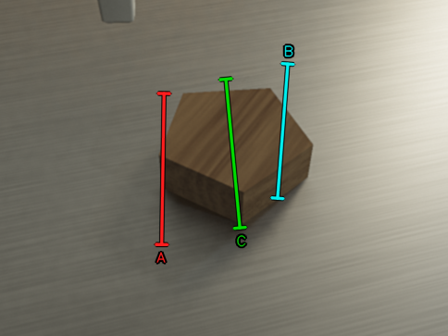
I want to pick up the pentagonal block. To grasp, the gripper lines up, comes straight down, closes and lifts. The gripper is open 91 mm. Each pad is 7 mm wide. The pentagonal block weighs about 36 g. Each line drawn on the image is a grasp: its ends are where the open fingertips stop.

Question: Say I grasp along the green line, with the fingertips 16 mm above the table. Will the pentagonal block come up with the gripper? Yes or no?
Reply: Yes
